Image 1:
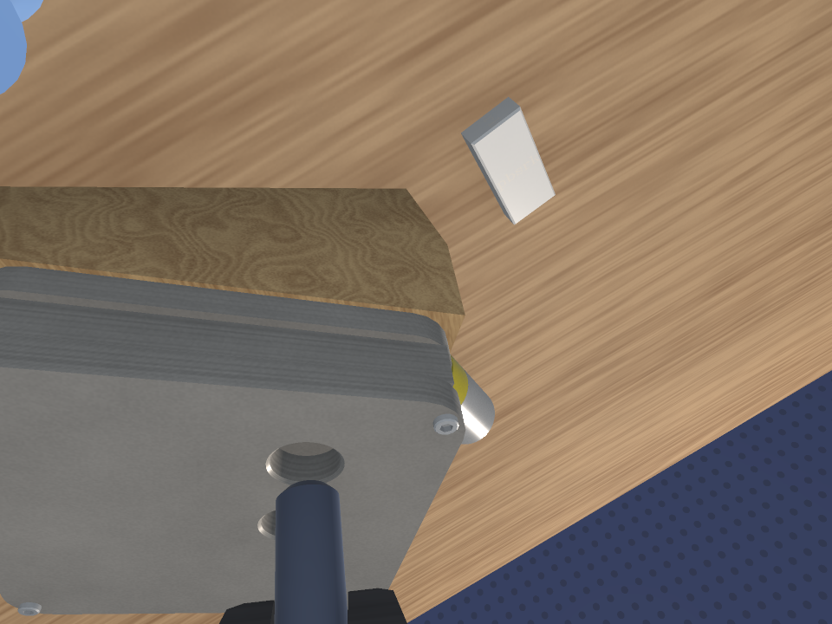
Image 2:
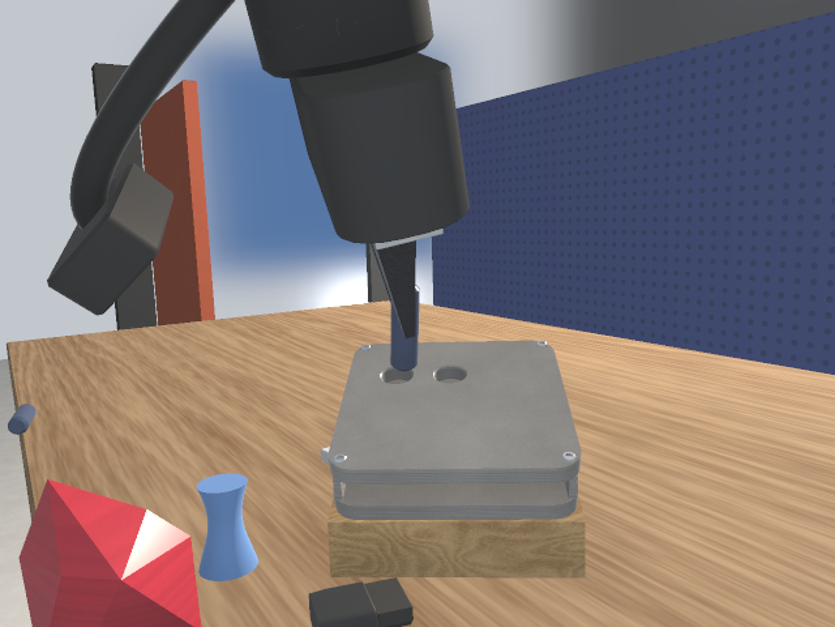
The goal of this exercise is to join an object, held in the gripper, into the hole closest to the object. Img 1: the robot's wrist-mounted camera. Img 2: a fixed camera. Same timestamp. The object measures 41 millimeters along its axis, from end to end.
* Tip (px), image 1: [307, 490]
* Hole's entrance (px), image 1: [305, 465]
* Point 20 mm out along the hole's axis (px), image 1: [300, 560]
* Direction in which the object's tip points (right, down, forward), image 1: [-0.16, -0.72, 0.68]
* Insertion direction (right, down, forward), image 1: [-0.10, -0.66, 0.75]
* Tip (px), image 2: [403, 366]
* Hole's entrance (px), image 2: [396, 374]
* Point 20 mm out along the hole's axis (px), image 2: [394, 337]
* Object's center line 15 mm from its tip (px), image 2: [404, 337]
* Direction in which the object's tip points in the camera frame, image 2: [-0.03, 0.93, 0.38]
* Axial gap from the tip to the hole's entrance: 3.7 mm
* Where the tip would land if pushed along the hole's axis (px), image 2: [404, 373]
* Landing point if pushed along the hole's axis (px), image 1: [308, 474]
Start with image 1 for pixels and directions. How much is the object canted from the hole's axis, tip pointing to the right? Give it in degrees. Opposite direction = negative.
-4.2
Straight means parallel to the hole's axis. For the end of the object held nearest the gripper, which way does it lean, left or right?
right
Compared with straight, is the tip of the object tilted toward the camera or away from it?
The tip is tilted 4.5° toward the camera.
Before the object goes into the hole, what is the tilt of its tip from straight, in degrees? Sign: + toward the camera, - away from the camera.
+4.5°
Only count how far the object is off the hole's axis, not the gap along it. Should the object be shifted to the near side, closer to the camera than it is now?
Yes
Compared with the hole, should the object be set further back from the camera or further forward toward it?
Further forward
